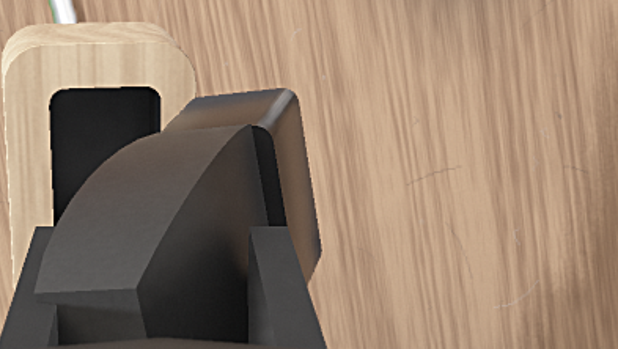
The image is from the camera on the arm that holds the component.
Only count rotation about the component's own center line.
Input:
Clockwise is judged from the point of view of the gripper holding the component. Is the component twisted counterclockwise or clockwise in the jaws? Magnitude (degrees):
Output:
Counterclockwise, 12°
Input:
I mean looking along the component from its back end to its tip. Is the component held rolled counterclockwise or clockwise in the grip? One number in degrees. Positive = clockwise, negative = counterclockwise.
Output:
-12
